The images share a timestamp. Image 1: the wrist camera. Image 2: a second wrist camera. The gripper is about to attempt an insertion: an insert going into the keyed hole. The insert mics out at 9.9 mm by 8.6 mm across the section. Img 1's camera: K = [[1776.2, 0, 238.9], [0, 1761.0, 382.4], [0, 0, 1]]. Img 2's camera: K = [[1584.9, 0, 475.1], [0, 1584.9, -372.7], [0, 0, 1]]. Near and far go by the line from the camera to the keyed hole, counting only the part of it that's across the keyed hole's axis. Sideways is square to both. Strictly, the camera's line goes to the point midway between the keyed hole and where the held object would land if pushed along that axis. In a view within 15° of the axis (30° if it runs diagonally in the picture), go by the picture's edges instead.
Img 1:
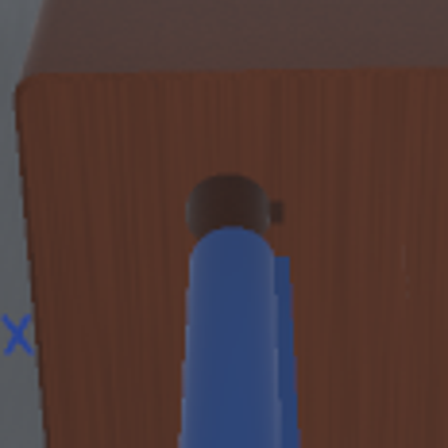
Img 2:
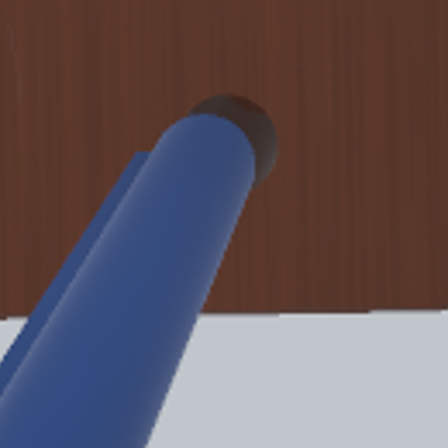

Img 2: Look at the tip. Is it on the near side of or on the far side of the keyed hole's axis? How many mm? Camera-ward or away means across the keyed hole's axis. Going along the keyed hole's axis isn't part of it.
Near side, 1.0 mm

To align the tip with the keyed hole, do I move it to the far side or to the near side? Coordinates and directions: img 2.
Far side

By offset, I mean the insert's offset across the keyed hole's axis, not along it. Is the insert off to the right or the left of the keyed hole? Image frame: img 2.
It's off to the left.

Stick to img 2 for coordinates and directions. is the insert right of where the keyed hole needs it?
no

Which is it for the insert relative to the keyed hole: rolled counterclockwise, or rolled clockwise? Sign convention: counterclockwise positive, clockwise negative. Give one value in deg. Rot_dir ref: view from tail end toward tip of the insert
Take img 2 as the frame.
-1
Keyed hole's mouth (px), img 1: (228, 212)
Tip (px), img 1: (232, 265)
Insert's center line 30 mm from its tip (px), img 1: (231, 425)
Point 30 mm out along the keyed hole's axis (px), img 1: (226, 356)
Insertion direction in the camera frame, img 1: [0.00, -0.52, 0.86]
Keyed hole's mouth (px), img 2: (227, 145)
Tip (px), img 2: (203, 165)
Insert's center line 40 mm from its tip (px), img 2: (85, 400)
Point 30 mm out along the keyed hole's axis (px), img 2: (160, 285)
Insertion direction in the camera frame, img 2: [0.00, 0.00, 1.00]
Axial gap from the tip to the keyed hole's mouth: 9.4 mm
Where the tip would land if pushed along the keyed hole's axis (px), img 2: (222, 129)
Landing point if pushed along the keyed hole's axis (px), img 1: (232, 224)

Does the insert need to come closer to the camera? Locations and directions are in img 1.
Yes.
